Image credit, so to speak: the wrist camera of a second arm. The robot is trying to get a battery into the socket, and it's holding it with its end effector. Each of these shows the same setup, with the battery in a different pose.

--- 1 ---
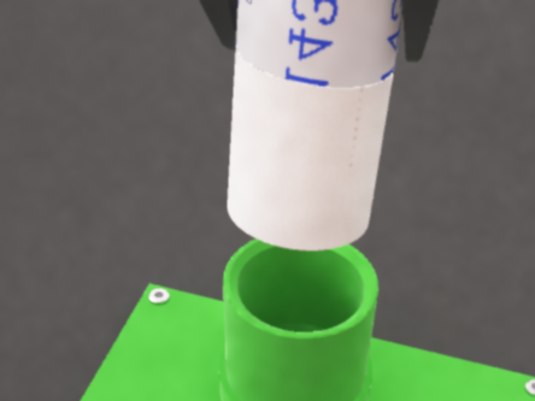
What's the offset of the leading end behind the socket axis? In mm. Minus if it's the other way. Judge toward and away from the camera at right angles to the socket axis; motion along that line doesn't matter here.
-7
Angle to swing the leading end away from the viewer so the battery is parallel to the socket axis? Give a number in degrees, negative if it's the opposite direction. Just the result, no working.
+9

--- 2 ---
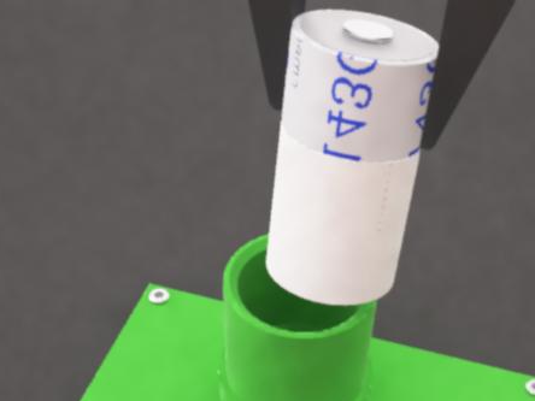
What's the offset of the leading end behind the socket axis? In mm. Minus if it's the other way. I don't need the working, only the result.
-2
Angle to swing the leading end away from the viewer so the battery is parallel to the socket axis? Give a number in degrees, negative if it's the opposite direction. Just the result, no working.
+12

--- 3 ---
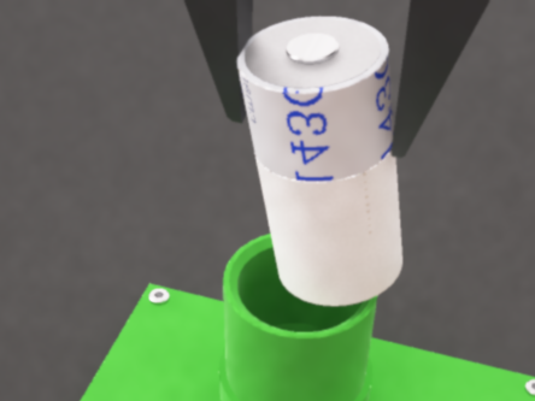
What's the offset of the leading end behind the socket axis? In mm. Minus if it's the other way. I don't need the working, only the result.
+4
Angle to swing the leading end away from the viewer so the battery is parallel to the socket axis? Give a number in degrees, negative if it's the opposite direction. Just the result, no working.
+2

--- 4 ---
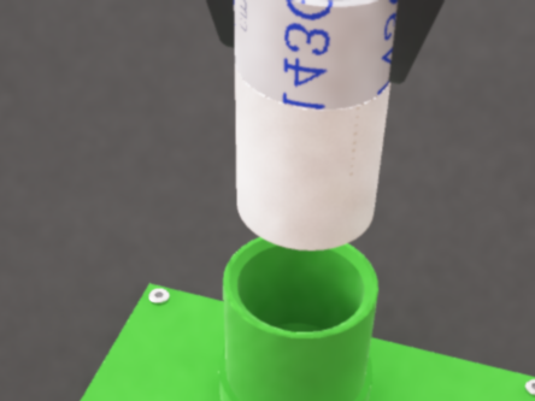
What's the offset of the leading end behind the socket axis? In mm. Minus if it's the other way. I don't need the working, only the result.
0
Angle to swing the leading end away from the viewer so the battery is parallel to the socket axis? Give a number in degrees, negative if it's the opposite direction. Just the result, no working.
0
